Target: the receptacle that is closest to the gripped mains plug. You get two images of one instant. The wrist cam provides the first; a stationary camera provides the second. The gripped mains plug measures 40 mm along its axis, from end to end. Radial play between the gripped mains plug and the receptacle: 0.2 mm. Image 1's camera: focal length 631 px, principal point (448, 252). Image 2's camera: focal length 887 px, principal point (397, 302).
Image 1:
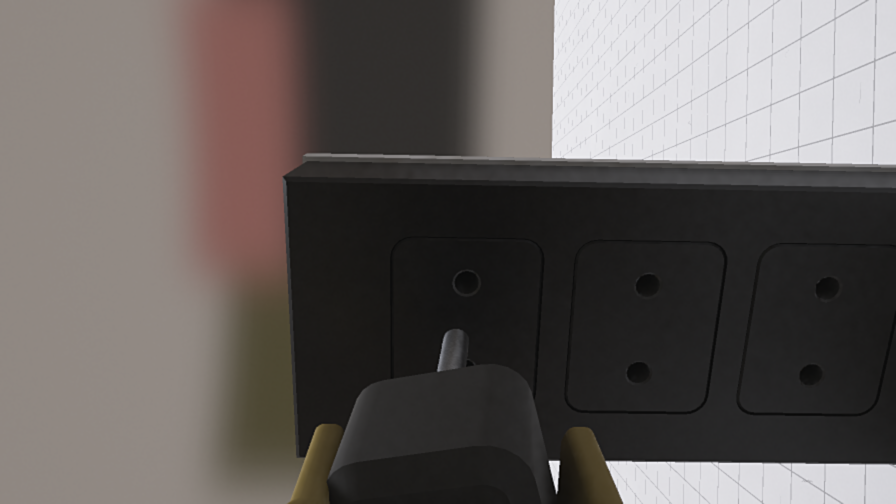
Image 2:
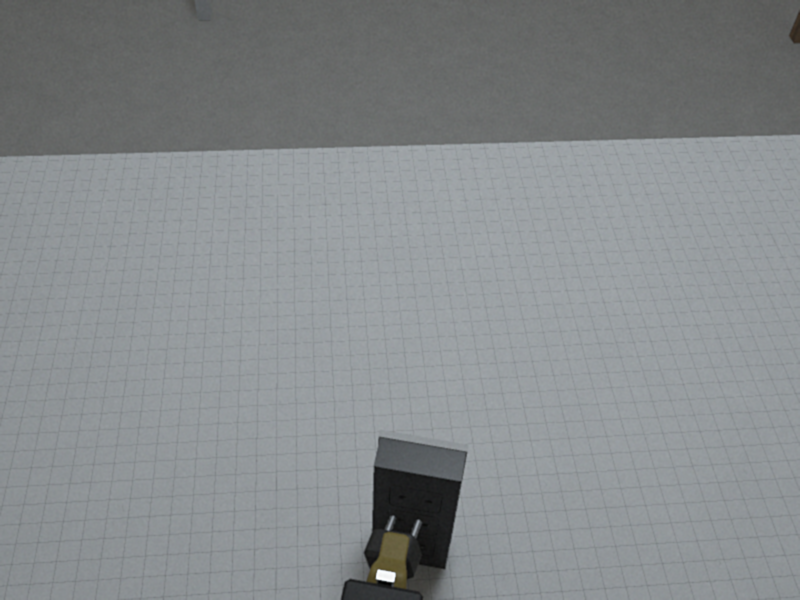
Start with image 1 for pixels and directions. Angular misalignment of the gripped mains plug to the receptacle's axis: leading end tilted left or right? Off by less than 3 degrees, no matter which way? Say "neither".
right

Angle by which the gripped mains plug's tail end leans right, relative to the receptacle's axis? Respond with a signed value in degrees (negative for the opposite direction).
-7.0

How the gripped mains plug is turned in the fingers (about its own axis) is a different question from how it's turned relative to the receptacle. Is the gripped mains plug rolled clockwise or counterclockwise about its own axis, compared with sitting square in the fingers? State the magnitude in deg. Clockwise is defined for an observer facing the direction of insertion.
counterclockwise, 15.8 degrees

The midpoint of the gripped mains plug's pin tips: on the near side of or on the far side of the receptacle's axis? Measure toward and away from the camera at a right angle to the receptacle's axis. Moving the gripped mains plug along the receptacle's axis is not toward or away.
far side

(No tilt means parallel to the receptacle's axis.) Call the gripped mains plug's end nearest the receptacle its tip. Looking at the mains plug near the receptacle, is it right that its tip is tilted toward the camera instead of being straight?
Yes

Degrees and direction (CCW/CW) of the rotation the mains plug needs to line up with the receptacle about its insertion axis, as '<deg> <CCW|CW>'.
15.3 CW

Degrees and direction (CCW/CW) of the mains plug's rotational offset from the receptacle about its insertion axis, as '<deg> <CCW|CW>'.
15.3 CCW

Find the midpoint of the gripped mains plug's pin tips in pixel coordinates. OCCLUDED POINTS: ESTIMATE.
(469, 383)

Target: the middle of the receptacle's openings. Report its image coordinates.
(465, 327)

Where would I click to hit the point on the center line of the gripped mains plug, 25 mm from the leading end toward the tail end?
(458, 486)

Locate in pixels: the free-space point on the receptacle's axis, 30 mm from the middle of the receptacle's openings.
(472, 401)

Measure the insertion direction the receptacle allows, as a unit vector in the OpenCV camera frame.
[-0.01, -0.27, 0.96]

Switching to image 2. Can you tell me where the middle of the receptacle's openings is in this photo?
(415, 499)

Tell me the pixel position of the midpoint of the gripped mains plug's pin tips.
(405, 519)

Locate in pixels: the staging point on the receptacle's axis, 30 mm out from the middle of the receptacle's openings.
(408, 538)

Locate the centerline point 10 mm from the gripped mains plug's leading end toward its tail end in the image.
(401, 531)

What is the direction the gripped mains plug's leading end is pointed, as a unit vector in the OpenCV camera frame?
[0.32, -0.64, 0.70]

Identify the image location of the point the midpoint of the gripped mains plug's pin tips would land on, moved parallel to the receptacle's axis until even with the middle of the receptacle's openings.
(409, 498)

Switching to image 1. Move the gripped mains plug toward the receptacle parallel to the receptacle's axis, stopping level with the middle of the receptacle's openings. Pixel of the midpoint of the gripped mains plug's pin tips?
(466, 346)
